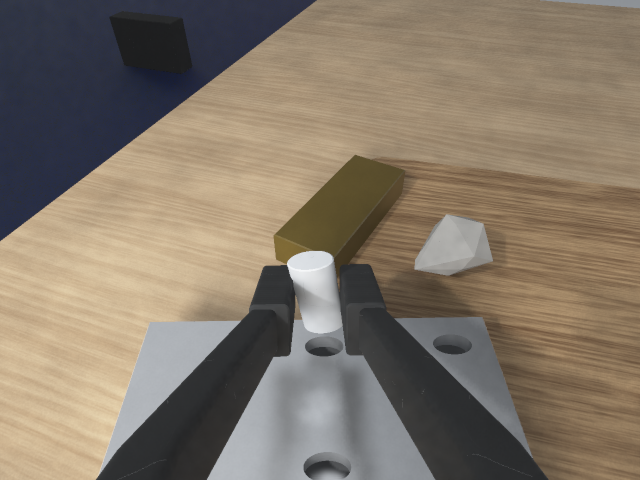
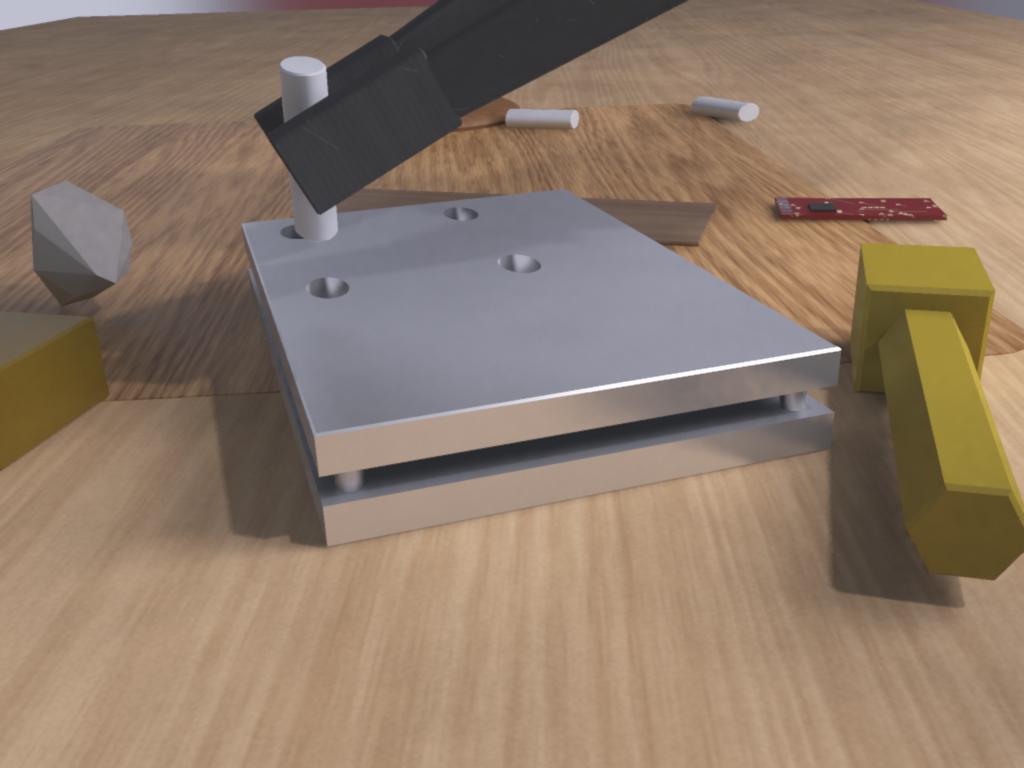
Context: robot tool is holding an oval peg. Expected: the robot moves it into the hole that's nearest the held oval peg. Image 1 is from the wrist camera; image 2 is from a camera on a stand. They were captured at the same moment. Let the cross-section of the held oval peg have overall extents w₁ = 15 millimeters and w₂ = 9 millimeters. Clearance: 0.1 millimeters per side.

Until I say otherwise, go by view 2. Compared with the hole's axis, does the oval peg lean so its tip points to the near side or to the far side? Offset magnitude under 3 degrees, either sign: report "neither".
far side

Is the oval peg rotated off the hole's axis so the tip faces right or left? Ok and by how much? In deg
1.3 degrees left

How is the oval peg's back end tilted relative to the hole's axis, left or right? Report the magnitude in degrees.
1.3 degrees right

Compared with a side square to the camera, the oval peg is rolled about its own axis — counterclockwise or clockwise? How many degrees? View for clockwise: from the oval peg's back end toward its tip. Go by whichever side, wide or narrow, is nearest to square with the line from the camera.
7.1 degrees counterclockwise
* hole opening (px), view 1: [324, 346]
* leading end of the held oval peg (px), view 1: [324, 323]
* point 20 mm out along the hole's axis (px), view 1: [324, 315]
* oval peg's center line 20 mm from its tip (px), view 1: [316, 289]
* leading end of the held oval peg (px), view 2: [316, 228]
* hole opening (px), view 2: [327, 287]
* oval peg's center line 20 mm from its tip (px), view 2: [308, 137]
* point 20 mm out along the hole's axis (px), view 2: [318, 197]
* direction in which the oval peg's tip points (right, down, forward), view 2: [-0.02, 0.86, 0.51]
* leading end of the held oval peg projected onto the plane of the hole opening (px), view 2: [322, 288]
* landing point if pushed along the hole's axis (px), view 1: [324, 343]
